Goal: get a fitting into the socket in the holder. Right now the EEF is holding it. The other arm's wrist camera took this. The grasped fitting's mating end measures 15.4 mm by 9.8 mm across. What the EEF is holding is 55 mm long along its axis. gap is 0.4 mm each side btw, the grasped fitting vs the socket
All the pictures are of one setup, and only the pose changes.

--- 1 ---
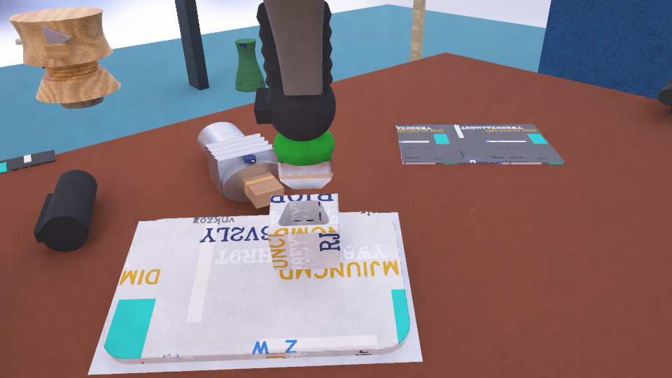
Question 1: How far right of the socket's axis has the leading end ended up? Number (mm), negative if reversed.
1.8
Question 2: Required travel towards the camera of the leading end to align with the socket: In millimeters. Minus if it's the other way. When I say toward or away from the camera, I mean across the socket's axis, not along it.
0.5
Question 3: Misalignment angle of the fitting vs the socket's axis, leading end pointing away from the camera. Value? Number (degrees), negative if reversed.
0.7
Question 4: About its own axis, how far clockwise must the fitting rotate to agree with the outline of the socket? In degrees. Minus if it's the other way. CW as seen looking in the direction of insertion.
0.0
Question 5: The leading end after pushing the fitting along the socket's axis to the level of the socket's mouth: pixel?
(309, 210)
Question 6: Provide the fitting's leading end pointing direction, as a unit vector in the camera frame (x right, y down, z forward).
[0.01, 0.69, 0.72]

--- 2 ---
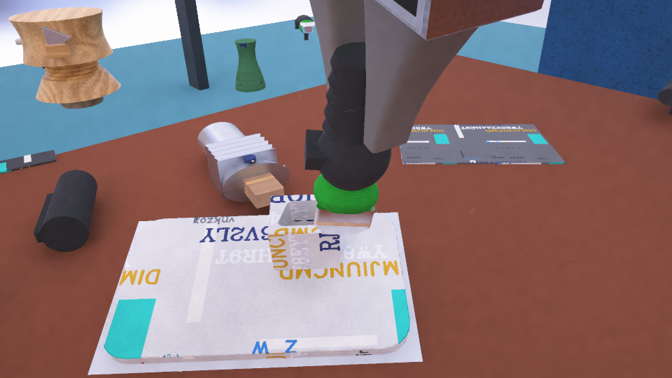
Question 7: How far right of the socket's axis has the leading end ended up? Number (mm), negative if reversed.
10.3
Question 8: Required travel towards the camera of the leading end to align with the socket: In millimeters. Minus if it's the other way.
-15.4
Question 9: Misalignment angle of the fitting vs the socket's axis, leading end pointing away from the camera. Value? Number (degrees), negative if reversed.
1.8
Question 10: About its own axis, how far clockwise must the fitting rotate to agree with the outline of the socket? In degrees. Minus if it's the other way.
1.1
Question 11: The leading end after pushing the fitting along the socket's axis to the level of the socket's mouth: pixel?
(339, 249)
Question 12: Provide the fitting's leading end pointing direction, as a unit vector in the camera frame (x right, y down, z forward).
[-0.12, 0.68, 0.72]

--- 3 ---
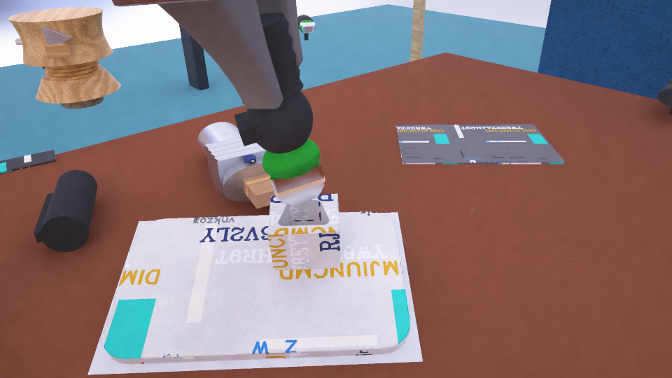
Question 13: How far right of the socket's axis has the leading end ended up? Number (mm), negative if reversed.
-0.1
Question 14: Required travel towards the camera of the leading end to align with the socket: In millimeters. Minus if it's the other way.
0.2
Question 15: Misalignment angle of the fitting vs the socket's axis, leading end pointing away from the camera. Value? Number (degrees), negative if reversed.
-7.5
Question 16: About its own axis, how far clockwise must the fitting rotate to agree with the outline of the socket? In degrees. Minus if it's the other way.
15.9
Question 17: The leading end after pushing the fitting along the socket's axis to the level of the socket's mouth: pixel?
(303, 212)
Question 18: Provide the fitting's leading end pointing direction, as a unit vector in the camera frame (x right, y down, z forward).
[0.17, 0.77, 0.62]

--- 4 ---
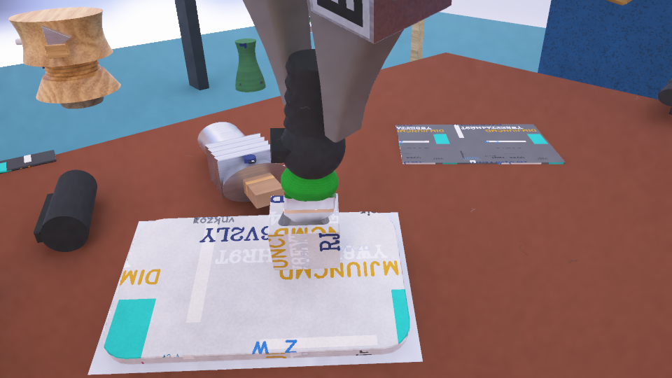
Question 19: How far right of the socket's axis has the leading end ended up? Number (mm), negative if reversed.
0.8
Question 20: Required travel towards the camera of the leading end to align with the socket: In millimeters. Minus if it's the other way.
-1.7
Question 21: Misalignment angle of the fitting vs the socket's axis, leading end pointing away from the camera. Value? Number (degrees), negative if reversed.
-0.1
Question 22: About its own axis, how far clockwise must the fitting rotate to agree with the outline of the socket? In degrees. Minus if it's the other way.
5.6
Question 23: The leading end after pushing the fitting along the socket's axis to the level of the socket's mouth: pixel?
(306, 216)
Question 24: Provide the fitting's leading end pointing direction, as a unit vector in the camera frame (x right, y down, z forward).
[-0.10, 0.71, 0.70]

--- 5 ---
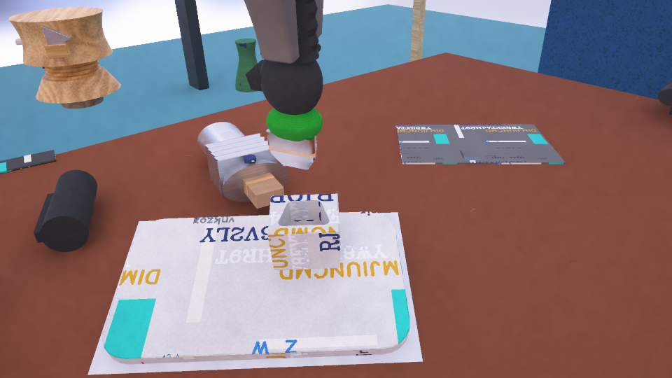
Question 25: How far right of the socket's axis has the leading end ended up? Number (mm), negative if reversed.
-0.4
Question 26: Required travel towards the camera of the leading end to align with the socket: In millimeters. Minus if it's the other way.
10.7
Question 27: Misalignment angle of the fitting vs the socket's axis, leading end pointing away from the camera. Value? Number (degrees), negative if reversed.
-6.2
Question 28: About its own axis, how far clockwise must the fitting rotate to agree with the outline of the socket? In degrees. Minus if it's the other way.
-21.9
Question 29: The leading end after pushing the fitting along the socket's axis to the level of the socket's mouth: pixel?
(300, 189)
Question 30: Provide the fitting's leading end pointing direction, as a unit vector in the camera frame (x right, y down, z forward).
[0.01, 0.77, 0.63]

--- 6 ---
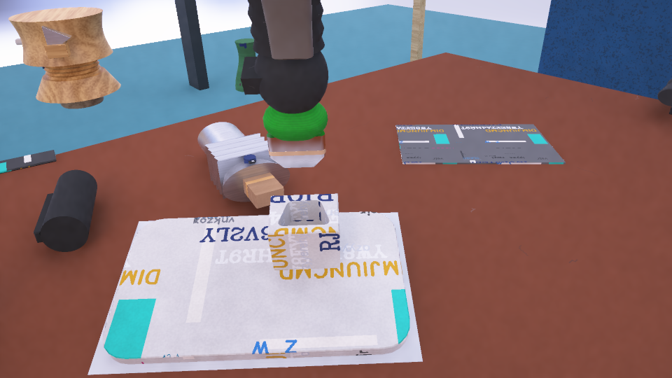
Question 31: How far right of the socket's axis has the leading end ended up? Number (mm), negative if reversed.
0.0
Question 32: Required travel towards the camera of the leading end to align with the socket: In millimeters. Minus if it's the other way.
0.0
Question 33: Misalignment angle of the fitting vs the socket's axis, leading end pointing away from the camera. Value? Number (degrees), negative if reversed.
0.0
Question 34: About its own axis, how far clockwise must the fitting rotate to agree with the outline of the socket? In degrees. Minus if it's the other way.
0.0
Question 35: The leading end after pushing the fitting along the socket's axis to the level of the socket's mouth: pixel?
(304, 212)
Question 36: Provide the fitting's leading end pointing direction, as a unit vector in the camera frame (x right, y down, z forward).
[0.01, 0.70, 0.71]

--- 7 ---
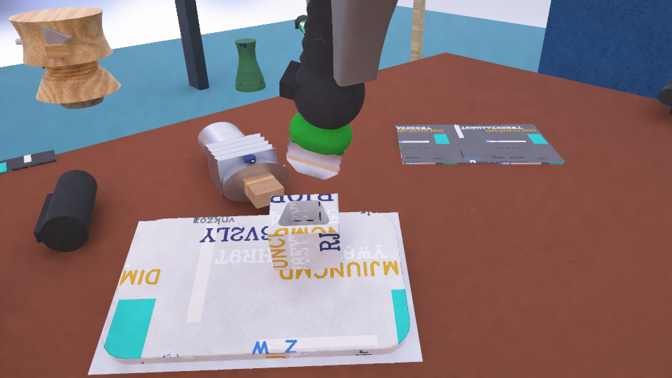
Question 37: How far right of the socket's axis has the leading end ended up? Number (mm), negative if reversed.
3.9
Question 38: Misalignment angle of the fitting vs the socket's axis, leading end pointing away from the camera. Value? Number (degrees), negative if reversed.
4.3
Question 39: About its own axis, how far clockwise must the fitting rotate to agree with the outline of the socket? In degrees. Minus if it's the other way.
-15.0
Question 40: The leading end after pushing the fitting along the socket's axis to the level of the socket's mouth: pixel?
(316, 212)
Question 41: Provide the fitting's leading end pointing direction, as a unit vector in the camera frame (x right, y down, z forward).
[-0.17, 0.65, 0.74]

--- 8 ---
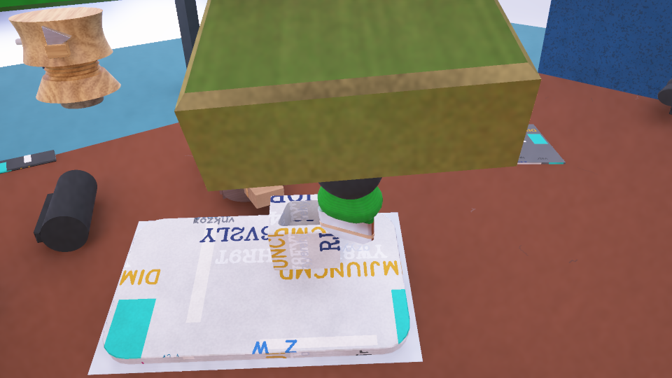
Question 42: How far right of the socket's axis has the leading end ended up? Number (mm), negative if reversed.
14.5
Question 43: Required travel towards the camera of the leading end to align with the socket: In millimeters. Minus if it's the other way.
-17.0
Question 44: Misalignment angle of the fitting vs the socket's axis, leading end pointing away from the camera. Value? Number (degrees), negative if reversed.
2.4
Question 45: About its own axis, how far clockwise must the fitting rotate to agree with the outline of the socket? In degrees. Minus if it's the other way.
-23.9
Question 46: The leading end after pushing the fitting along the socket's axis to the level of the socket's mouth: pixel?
(352, 253)
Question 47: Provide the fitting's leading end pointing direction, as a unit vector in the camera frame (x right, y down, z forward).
[0.08, 0.67, 0.74]
